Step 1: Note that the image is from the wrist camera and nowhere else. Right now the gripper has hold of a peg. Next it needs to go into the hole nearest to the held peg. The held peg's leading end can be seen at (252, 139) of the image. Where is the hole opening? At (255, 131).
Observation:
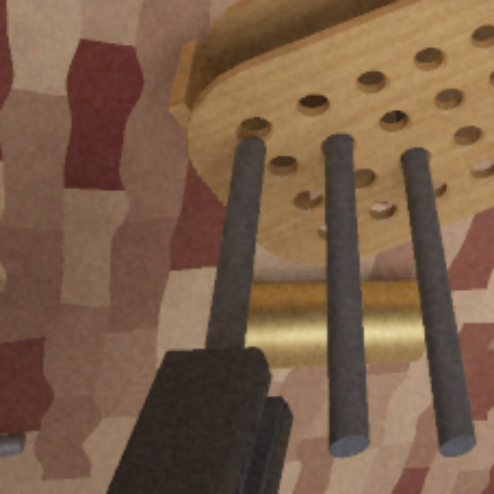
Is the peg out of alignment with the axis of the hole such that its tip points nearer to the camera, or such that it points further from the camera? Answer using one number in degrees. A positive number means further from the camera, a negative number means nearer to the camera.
-1
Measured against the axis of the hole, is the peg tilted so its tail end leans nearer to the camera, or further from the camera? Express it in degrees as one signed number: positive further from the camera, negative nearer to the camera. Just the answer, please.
1
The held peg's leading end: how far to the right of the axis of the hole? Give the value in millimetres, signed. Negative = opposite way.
-0.3
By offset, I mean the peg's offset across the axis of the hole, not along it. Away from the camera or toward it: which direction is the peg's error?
Away from the camera.
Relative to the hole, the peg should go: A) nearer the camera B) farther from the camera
A
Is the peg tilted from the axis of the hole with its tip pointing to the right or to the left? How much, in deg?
1° right
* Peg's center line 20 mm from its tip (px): (239, 239)
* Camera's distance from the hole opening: 14.5 cm
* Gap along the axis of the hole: 1.2 mm
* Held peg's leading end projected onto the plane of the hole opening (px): (252, 134)
